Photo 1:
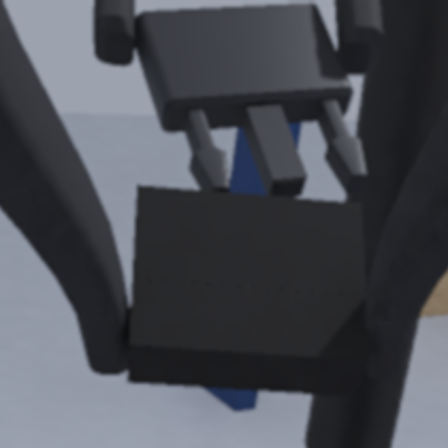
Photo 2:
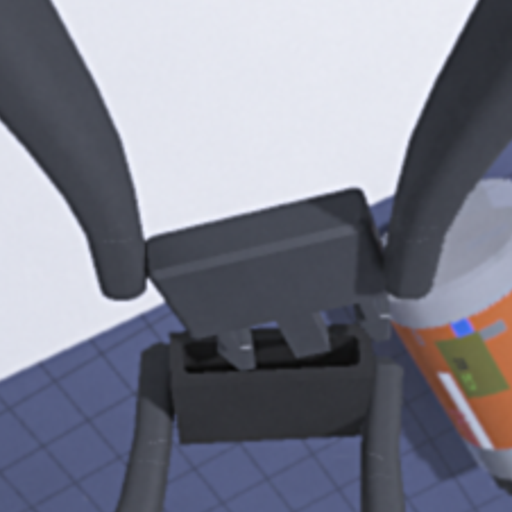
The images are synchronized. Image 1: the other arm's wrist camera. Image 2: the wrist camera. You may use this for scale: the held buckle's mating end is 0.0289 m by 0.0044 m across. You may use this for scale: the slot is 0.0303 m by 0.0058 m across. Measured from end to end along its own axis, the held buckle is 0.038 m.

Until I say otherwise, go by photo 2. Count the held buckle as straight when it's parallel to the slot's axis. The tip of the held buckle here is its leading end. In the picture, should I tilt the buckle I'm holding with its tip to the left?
Yes
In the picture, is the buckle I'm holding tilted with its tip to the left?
No
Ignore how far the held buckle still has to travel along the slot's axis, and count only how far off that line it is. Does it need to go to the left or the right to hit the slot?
left
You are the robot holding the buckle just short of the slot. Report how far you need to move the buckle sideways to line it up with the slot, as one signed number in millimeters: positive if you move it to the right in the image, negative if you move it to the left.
-6.8 mm
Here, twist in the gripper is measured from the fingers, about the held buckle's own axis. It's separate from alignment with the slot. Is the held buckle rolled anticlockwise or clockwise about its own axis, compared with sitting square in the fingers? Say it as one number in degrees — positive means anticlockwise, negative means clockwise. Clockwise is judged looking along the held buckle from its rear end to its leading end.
+6
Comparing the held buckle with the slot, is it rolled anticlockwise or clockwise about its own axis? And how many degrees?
3° anticlockwise
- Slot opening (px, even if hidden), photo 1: (246, 215)
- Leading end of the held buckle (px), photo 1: (288, 190)
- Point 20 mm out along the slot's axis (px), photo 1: (246, 118)
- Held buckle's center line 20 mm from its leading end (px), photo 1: (254, 98)
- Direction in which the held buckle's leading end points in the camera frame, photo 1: [0.27, 0.87, -0.41]
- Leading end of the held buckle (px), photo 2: (312, 343)
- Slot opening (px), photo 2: (271, 354)
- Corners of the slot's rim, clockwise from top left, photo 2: (182, 342), (358, 334), (361, 365), (183, 374)
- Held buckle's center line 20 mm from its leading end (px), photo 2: (283, 289)
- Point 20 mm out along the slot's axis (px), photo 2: (273, 302)
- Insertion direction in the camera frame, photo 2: [-0.01, 0.32, 0.95]
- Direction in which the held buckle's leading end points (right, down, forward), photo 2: [0.26, 0.32, 0.91]
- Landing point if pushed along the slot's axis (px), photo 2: (311, 356)
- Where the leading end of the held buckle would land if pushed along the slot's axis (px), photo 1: (289, 216)
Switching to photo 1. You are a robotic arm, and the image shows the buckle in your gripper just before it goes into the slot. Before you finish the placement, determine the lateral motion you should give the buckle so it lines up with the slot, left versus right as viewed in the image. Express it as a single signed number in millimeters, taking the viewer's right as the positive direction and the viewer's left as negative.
-6.8 mm
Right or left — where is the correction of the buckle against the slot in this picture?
Left
